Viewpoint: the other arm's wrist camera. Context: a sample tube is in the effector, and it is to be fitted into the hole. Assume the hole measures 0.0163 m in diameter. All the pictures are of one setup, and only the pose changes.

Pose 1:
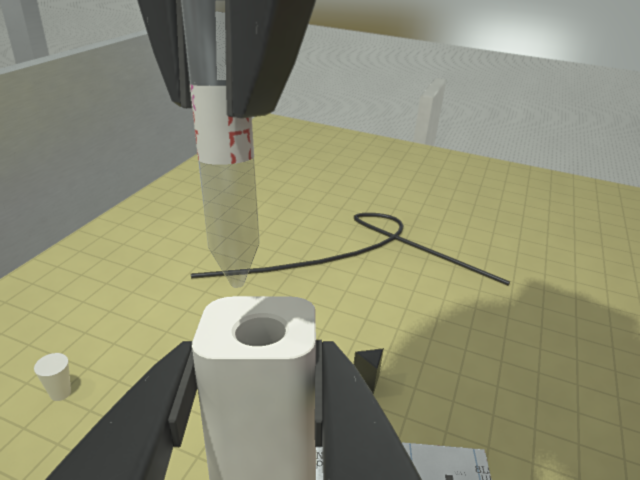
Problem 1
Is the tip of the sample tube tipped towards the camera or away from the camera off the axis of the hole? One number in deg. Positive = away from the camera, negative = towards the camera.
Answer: -3
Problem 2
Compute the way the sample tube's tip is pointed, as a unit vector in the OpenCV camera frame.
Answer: [0.02, 0.92, 0.39]

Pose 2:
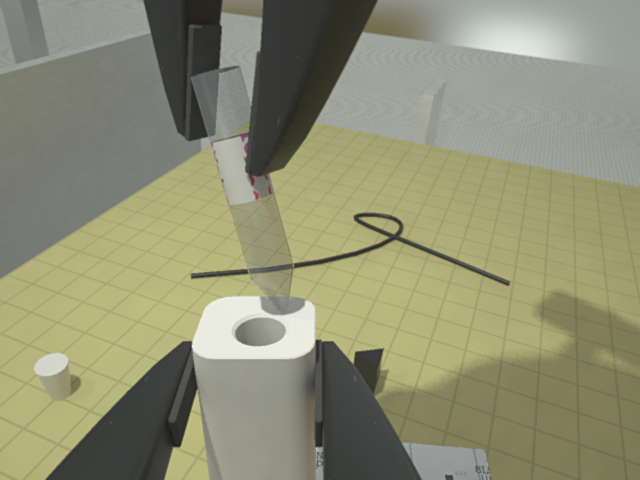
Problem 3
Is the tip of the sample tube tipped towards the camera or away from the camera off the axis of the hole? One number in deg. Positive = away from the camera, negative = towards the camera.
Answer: -11
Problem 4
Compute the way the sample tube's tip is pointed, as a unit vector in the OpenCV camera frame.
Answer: [0.24, 0.94, 0.26]

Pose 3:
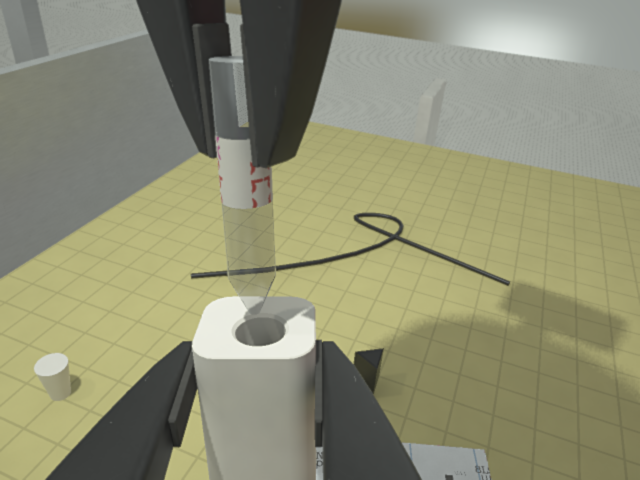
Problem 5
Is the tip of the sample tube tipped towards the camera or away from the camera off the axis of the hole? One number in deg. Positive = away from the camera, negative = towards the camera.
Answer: 0
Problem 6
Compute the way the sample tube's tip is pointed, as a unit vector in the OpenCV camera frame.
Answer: [0.00, 0.90, 0.43]

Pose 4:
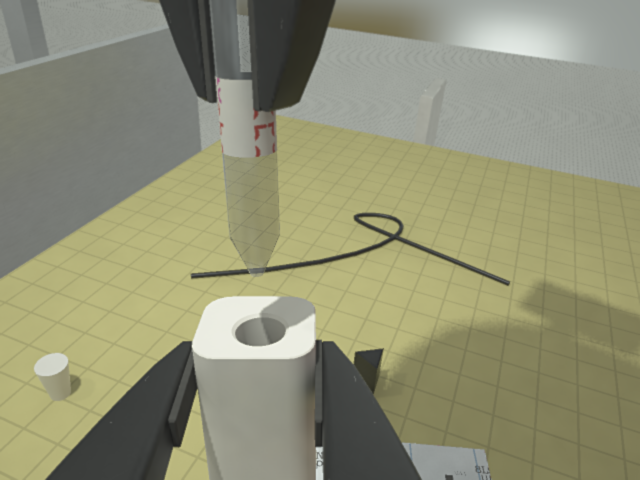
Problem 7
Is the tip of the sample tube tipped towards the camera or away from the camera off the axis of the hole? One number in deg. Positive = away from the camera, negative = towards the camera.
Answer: 0
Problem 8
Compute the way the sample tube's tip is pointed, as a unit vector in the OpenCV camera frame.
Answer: [0.00, 0.90, 0.43]

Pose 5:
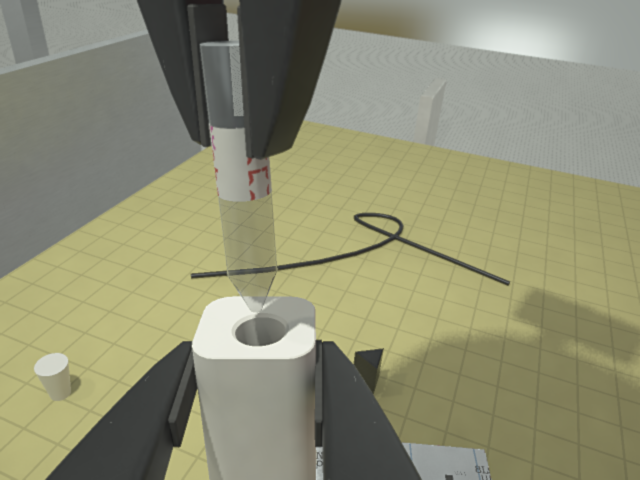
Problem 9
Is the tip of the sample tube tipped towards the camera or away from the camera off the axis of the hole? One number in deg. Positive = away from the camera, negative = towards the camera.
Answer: 0
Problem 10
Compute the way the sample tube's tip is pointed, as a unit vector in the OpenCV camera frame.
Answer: [0.03, 0.90, 0.43]
